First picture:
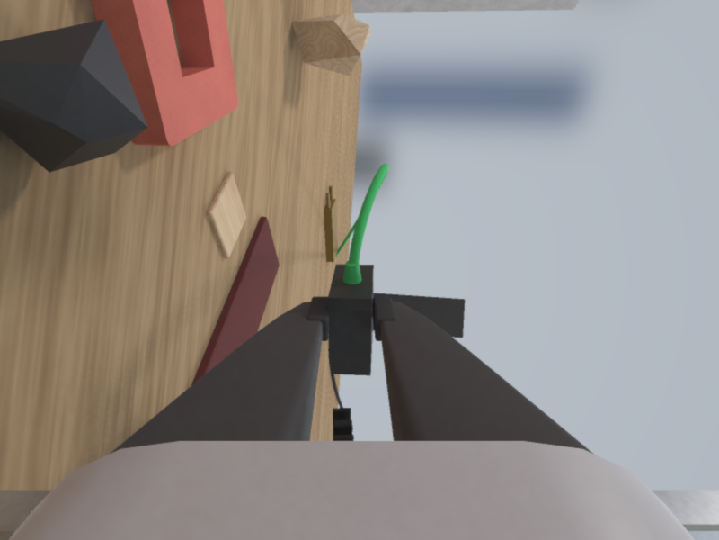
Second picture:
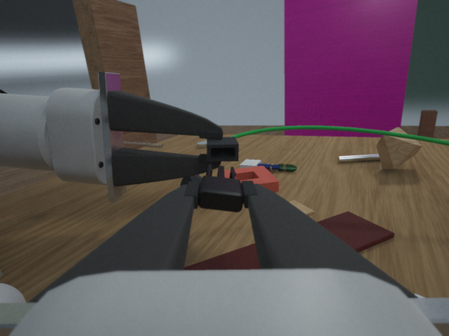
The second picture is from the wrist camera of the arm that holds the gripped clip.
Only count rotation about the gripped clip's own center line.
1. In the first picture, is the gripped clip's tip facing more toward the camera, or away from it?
Toward
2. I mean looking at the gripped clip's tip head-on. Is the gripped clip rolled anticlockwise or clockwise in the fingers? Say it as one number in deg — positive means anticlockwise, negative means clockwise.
8
